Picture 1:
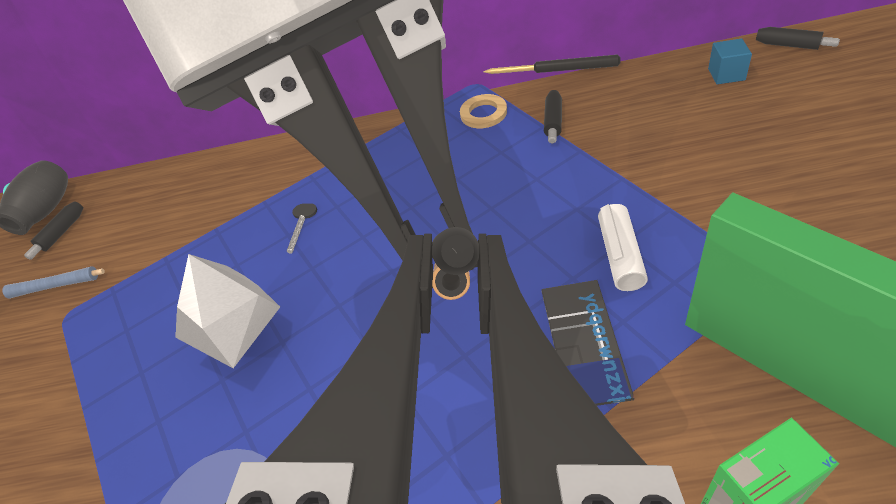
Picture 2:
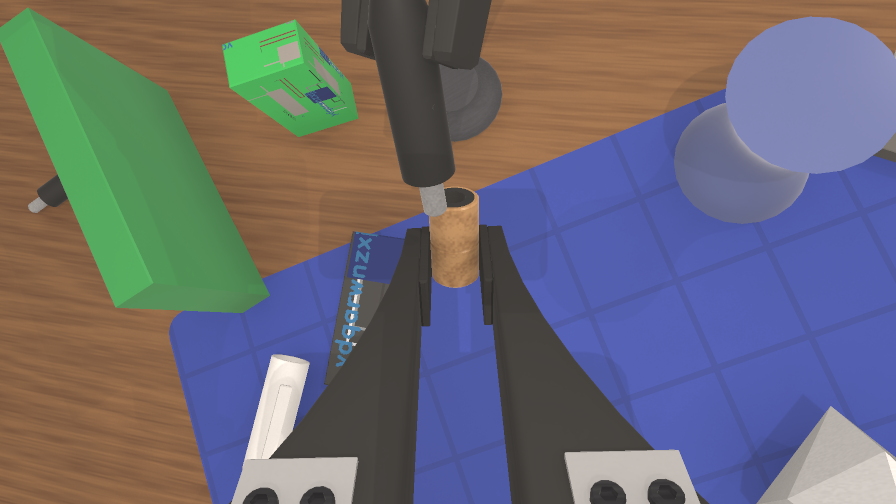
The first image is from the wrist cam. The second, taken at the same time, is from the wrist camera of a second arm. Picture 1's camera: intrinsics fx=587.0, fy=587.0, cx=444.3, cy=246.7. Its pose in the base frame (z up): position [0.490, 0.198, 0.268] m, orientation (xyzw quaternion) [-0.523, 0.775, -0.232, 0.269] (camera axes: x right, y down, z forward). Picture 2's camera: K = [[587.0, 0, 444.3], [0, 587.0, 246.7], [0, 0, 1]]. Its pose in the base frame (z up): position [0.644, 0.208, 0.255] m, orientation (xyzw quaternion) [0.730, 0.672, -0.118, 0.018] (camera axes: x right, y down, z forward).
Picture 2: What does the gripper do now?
Swing the grasped object's back end 6 deg right and 6 deg away from the camera, pivoting on its leading end. Move the grasped object 4.3 mm right and 10.4 mm away from the camera. Then slide it straight in.
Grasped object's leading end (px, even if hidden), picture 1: [448, 249]
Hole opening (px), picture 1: [451, 281]
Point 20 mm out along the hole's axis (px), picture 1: [450, 295]
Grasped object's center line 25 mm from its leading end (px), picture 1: [452, 250]
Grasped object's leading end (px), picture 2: [436, 211]
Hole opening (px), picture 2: [453, 197]
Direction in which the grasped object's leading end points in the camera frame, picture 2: [0.14, 0.77, 0.63]
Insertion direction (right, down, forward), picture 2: [0.03, 0.84, 0.54]
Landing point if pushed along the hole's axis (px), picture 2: [436, 218]
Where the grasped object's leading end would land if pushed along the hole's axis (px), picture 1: [448, 248]
